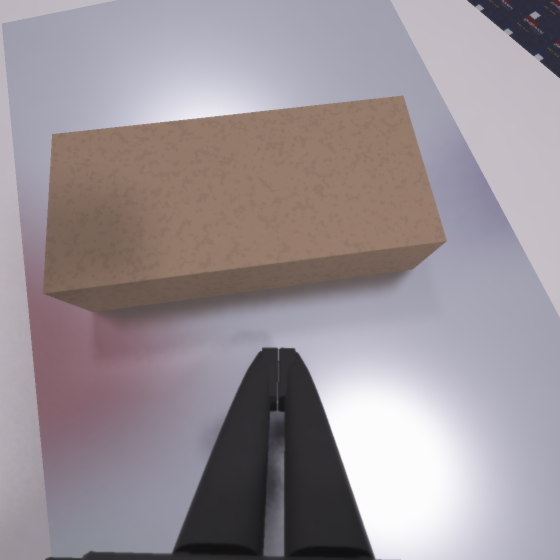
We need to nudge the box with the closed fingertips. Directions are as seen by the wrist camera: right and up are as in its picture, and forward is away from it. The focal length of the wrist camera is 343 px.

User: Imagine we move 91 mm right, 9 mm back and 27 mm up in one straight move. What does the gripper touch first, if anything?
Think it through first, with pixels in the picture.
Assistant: Path of the gripper's tip: [278, 355] to [504, 294]
Height above the table: 33 mm to 50 mm
Nothing is in the way.
Answer: Nothing
